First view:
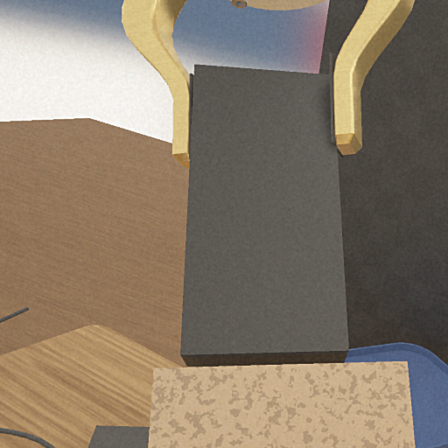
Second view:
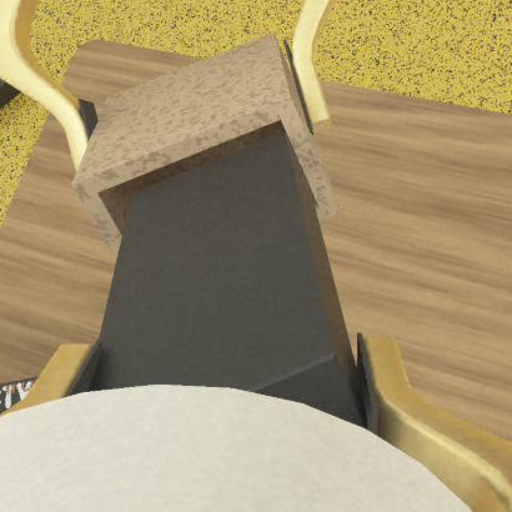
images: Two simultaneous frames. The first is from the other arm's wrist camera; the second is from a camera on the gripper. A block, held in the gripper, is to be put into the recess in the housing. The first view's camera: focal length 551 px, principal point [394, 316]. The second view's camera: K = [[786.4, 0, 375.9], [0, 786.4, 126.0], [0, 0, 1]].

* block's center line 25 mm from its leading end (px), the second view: [224, 247]
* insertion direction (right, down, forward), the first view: [0.08, 0.94, -0.33]
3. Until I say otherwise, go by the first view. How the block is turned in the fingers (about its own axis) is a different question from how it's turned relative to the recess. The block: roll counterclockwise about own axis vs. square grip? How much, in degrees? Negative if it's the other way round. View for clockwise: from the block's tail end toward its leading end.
22
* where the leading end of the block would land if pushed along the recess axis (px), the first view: [268, 380]
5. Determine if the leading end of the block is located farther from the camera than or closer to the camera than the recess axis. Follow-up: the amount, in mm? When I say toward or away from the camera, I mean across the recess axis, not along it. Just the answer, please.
2.4 mm closer
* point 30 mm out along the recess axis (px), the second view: [209, 267]
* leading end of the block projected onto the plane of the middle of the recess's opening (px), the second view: [223, 183]
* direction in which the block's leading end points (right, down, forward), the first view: [0.08, 0.94, -0.34]
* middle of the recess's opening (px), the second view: [211, 199]
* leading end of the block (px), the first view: [267, 364]
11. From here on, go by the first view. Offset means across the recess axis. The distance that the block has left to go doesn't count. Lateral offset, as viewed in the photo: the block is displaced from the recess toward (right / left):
Left
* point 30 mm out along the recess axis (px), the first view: [284, 265]
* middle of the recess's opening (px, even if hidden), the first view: [285, 382]
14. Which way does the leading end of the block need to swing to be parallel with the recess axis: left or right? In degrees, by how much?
0 degrees
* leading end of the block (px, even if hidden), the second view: [223, 191]
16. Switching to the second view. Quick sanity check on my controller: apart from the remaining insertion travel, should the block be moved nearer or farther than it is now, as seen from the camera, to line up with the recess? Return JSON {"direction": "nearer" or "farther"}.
{"direction": "farther"}
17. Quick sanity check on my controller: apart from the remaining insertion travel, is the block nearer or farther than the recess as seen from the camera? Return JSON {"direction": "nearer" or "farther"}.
{"direction": "nearer"}
